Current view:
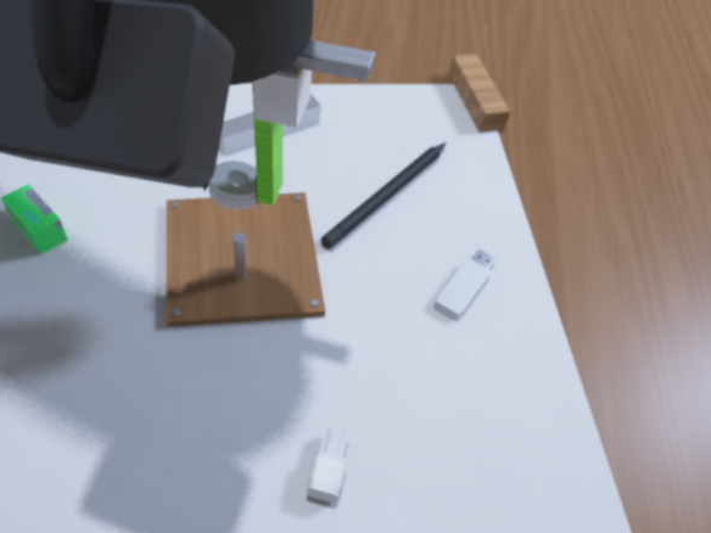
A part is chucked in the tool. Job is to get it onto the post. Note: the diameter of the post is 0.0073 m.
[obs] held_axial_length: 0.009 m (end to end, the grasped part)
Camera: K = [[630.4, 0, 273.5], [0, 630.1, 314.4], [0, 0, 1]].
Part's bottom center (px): (234, 192)
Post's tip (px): (239, 237)
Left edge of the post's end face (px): (233, 237)
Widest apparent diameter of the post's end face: 13 px
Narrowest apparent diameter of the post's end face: 10 px
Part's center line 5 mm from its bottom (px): (235, 184)
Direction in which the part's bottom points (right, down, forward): [-0.14, 0.64, 0.76]
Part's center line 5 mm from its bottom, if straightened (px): (234, 184)
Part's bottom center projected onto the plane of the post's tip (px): (237, 243)
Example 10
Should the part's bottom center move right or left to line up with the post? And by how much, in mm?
1.6 mm right
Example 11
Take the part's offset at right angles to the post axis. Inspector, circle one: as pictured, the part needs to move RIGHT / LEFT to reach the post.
Right
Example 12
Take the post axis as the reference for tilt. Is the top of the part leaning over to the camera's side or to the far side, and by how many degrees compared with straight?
To the far side, 5 degrees.
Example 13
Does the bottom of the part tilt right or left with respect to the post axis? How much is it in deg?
7° left
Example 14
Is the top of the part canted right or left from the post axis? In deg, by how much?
7° right
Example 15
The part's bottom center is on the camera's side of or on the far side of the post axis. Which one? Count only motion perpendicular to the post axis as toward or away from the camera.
Camera's side
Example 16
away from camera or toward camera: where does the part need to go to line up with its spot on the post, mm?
away from camera, 3.9 mm
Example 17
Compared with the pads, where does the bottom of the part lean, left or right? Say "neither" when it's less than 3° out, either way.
Left
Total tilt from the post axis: 9°
